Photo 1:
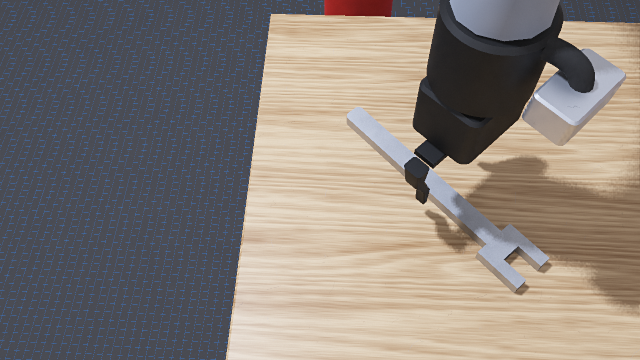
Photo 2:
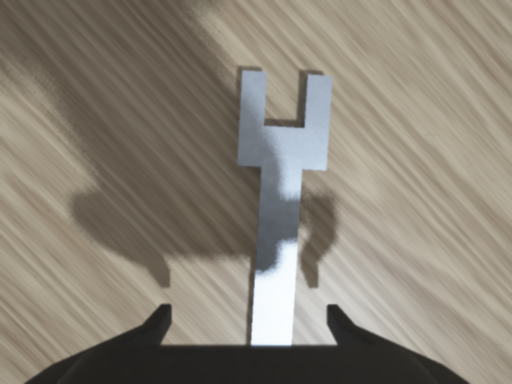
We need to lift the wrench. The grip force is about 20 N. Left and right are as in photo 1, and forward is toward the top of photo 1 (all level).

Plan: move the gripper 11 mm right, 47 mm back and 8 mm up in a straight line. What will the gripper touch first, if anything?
Nothing
